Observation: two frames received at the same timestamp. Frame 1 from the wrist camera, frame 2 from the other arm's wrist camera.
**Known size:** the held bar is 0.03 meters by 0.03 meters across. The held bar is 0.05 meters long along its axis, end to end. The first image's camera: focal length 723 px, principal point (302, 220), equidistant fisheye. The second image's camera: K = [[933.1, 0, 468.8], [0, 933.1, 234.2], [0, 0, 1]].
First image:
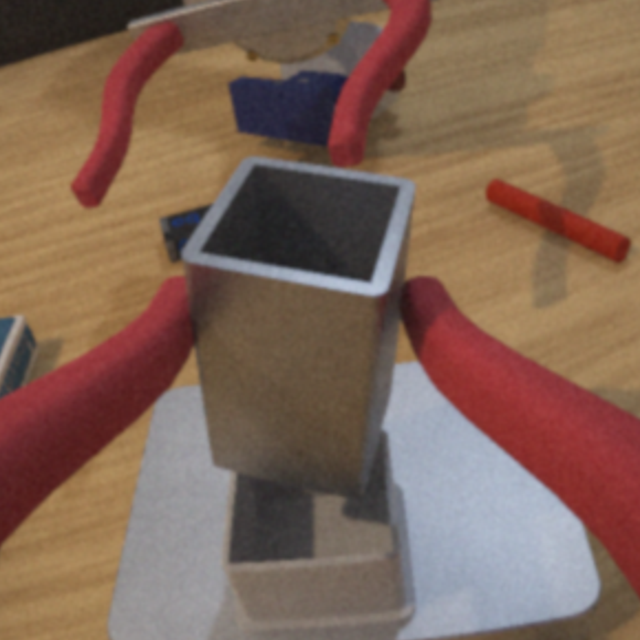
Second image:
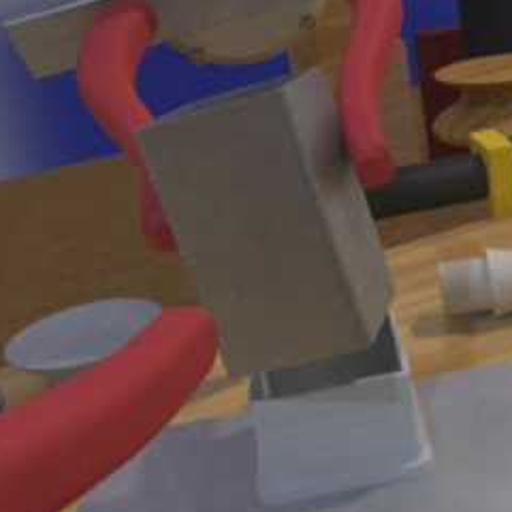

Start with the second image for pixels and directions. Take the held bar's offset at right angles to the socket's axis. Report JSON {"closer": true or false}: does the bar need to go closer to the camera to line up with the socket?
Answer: {"closer": false}
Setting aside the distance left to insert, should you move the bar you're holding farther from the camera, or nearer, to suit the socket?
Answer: Farther
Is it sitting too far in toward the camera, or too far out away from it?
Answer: Too far in toward the camera
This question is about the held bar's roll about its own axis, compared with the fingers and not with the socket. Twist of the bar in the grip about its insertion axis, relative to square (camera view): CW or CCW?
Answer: CW
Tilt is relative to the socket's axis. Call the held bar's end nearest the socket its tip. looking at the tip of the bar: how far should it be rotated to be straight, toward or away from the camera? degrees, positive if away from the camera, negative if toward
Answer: +6°
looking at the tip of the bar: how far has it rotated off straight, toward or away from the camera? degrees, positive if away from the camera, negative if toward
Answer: -6°
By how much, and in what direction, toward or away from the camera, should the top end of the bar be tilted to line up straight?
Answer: 6° toward the camera
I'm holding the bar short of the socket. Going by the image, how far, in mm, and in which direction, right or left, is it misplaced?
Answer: 1.1 mm, left
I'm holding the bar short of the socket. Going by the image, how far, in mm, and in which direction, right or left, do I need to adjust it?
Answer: 1.1 mm, right
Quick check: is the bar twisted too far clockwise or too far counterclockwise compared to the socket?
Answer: clockwise
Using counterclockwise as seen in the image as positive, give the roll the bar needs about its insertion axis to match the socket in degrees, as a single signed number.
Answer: 16
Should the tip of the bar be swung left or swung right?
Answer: It should be swung left.
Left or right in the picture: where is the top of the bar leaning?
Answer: Left
